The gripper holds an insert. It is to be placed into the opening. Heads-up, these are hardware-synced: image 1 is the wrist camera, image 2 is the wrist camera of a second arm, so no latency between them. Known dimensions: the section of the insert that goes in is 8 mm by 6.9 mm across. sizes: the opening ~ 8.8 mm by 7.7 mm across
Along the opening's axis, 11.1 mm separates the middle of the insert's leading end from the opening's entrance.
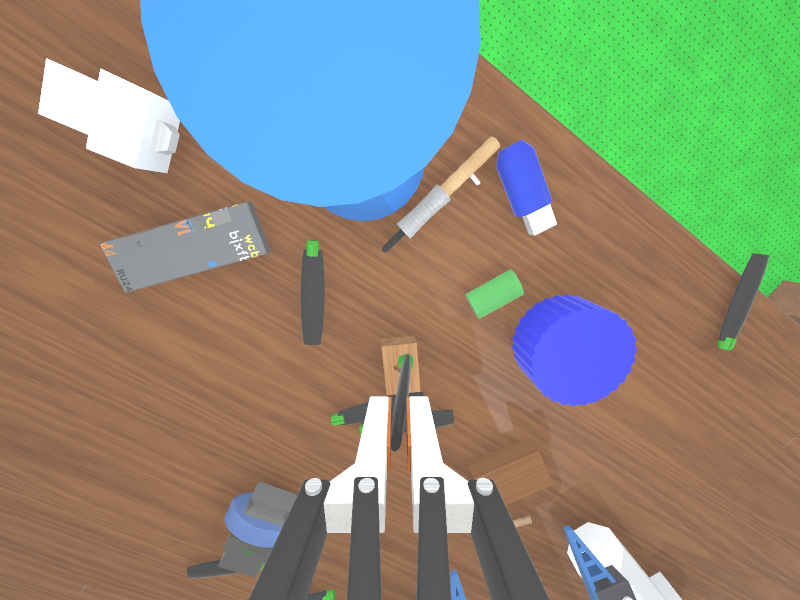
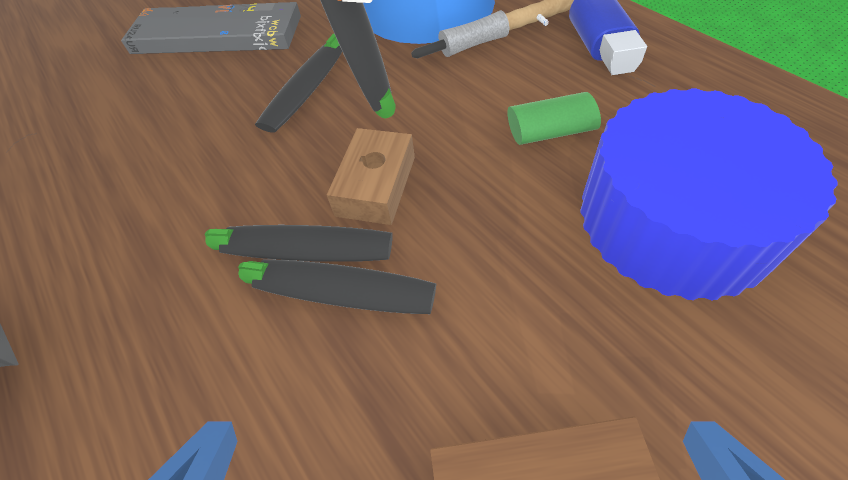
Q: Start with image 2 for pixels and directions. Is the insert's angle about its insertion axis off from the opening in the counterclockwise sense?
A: No.
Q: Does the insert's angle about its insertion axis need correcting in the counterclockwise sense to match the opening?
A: Yes.
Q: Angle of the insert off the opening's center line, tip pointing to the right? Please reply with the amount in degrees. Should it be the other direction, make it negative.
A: 10
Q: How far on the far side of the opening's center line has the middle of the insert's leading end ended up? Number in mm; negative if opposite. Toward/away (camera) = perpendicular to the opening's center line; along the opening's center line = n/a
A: 8.9
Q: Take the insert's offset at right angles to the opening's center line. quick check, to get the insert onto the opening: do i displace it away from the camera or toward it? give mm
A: toward the camera, 8.9 mm
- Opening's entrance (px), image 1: [402, 367]
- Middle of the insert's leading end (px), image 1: [407, 357]
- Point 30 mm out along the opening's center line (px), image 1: [405, 395]
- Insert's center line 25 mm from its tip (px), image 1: [403, 385]
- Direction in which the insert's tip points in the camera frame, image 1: [0.09, -0.35, 0.93]
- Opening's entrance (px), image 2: [374, 160]
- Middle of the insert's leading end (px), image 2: [387, 112]
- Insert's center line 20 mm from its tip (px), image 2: [366, 61]
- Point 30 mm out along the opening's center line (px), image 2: [356, 85]
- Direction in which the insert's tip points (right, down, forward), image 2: [0.24, 0.52, 0.82]
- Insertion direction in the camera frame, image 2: [0.07, 0.57, 0.82]
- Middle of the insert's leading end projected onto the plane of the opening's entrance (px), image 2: [391, 138]
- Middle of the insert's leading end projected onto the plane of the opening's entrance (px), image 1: [405, 348]
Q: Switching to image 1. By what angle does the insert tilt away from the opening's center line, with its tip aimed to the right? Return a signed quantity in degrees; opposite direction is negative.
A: 9
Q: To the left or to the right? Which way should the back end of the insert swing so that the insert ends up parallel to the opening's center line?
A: Right
